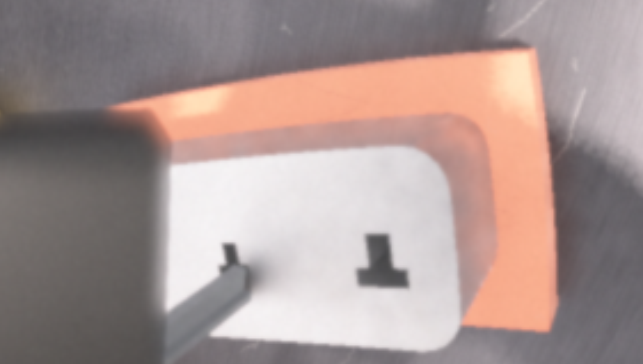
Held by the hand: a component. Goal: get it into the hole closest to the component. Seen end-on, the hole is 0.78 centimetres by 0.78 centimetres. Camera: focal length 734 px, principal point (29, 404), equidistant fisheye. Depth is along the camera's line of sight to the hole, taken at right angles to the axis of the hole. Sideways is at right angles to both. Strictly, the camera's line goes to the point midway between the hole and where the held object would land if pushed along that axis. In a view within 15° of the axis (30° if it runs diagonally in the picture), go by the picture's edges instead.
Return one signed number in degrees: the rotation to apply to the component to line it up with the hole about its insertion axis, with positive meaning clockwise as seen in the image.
-18
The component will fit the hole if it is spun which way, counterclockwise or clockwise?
counterclockwise
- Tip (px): (239, 280)
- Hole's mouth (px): (231, 260)
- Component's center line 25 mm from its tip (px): (176, 327)
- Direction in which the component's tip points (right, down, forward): [0.68, -0.47, 0.57]
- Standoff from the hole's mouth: 1.4 mm
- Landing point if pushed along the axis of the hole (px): (242, 278)
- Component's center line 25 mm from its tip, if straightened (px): (176, 327)
